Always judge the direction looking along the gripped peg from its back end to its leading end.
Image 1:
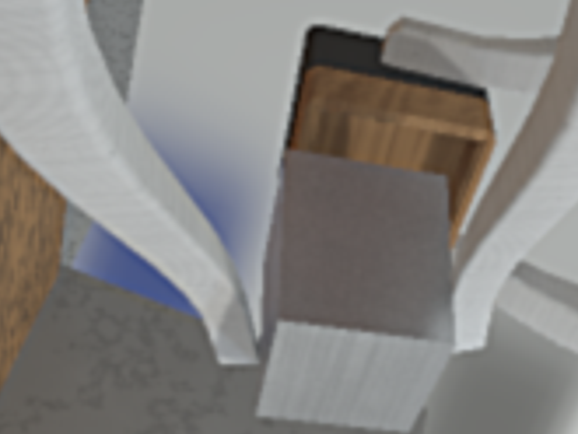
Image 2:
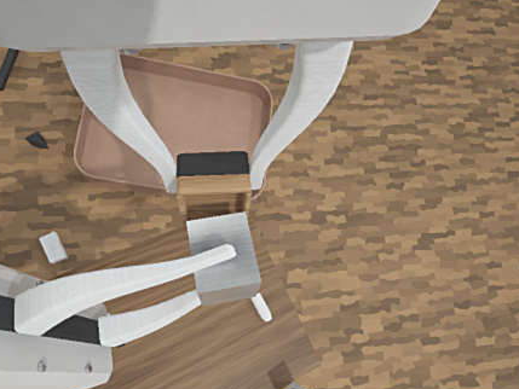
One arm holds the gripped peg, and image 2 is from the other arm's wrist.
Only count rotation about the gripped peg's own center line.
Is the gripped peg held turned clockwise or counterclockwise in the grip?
clockwise

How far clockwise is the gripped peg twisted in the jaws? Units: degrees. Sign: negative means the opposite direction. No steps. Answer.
14

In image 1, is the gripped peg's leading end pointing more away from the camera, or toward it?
away
